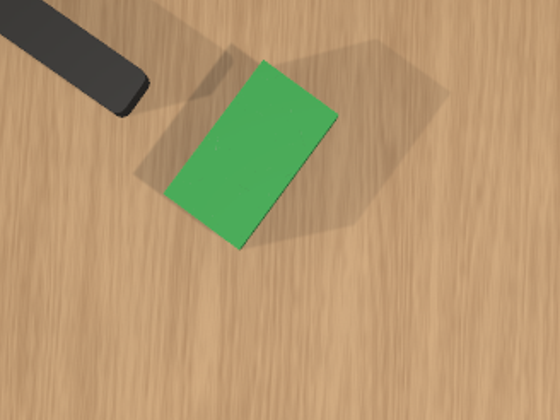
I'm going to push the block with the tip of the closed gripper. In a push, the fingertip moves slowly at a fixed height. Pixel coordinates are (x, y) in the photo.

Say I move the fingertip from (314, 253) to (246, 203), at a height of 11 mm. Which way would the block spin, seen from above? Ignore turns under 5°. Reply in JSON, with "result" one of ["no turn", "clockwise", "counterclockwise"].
{"result": "clockwise"}
